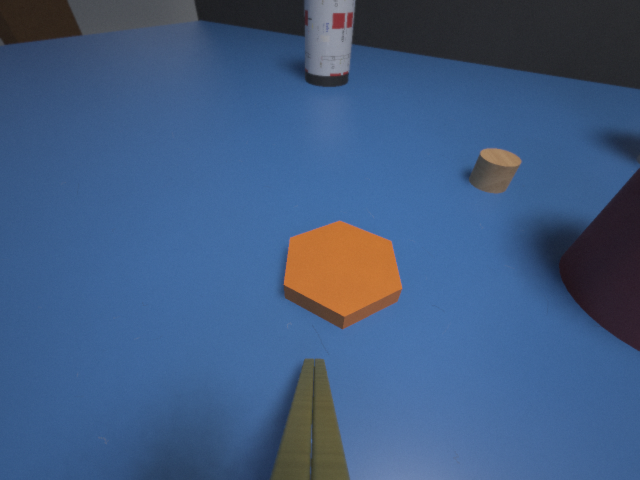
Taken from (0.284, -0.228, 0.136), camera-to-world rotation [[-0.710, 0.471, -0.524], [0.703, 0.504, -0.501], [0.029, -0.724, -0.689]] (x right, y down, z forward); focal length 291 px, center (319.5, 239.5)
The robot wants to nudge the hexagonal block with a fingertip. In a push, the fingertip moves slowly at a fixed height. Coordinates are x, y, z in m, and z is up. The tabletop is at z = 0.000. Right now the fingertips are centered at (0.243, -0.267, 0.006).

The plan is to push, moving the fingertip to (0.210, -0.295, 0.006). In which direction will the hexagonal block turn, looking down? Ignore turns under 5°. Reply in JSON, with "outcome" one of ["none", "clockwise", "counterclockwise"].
{"outcome": "clockwise"}
